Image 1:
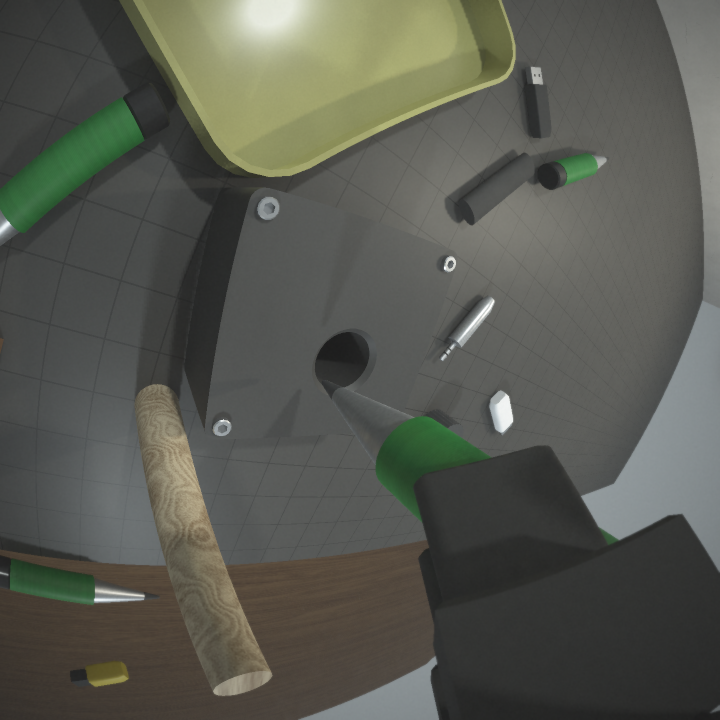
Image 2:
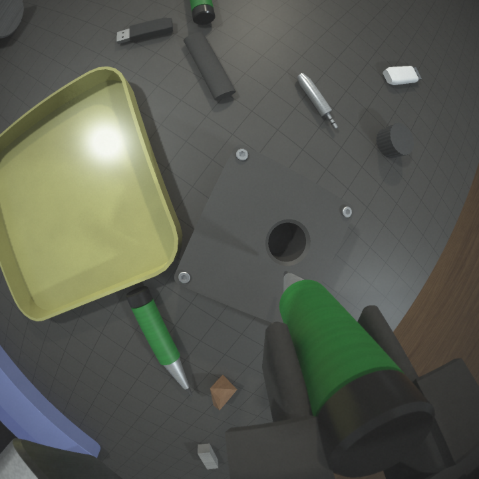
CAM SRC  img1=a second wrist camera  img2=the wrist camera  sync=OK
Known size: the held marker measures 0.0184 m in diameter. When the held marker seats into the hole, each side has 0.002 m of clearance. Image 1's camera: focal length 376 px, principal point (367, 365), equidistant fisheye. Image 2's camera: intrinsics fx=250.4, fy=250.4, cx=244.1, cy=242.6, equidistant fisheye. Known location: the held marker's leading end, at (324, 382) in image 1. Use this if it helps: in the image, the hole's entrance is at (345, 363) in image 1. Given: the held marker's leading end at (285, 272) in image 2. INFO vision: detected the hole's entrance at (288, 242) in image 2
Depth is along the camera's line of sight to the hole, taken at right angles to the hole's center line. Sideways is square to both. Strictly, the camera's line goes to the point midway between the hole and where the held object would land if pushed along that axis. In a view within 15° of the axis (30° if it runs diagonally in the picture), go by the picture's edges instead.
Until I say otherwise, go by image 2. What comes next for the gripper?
Swing the held marker's tail end 6° to the right, pivoting on its leading end. Shift the held marker 4.5 mm to the right and 13.8 mm toward the top of the picture. Then guide it straight in.
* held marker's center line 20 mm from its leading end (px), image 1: (356, 409)
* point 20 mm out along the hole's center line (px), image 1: (377, 390)
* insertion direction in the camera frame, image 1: [-0.54, -0.42, 0.73]
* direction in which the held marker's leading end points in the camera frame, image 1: [-0.52, -0.32, 0.79]
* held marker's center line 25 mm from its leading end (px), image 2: (294, 287)
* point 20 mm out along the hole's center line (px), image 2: (300, 248)
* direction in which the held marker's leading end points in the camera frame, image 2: [0.00, -0.14, 0.99]
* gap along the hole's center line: 11.5 mm
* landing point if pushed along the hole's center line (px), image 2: (280, 267)
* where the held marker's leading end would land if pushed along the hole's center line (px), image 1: (308, 366)
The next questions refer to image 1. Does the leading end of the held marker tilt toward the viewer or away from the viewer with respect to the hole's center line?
away
